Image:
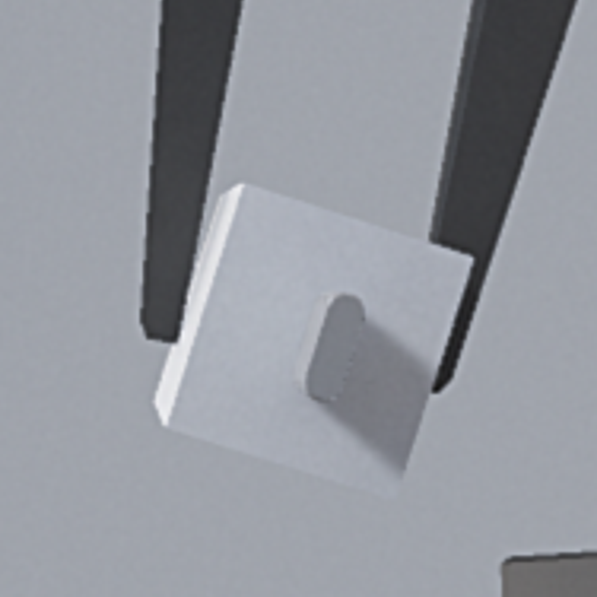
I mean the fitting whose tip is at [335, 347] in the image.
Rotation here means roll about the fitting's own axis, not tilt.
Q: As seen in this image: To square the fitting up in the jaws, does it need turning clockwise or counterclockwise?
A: Counterclockwise
